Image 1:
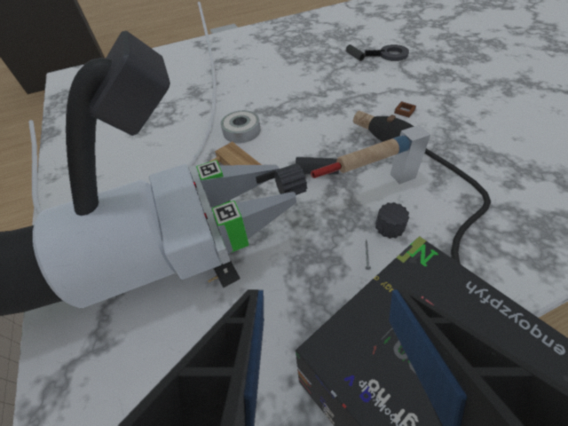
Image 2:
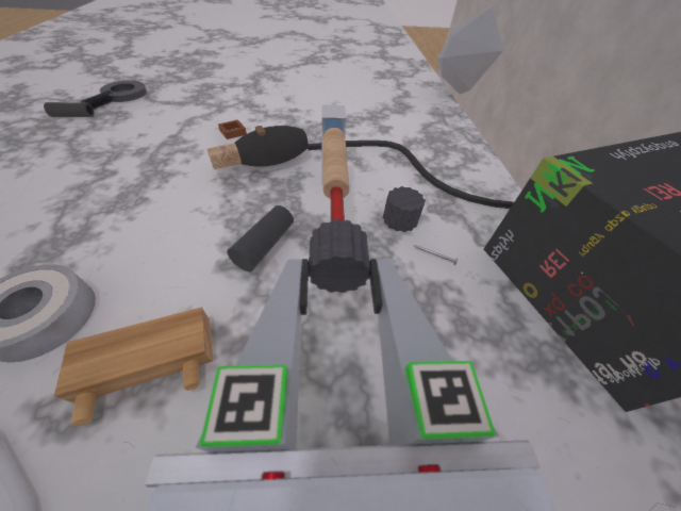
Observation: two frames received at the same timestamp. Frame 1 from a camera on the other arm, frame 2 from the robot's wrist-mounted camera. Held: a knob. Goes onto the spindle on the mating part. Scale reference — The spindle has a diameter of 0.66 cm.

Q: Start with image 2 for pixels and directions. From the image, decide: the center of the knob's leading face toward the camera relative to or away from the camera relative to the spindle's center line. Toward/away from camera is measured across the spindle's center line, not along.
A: toward

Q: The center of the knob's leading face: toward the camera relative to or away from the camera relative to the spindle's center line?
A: toward

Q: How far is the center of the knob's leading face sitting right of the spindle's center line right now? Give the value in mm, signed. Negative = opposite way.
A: 0.1

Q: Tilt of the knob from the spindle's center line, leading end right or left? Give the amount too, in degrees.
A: 1 deg right
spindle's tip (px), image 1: x=311, y=175
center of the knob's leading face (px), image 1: x=301, y=177
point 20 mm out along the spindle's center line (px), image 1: x=289, y=183
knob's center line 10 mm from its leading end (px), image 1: x=289, y=181
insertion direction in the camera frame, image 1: [0.92, -0.34, 0.20]
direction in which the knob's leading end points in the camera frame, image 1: [0.93, -0.32, 0.19]
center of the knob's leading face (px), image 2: x=338, y=240
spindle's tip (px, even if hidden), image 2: x=338, y=226
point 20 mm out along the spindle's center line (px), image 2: x=339, y=261
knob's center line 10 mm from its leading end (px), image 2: x=339, y=258
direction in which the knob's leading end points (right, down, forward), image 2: [-0.02, -0.77, 0.64]
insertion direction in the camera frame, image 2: [-0.04, -0.77, 0.64]
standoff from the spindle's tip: 9.4 mm
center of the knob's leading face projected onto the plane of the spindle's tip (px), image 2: x=338, y=224
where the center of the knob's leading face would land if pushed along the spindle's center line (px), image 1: x=311, y=174

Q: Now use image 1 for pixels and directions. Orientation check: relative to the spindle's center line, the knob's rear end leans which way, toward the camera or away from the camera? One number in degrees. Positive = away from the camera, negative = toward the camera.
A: 1
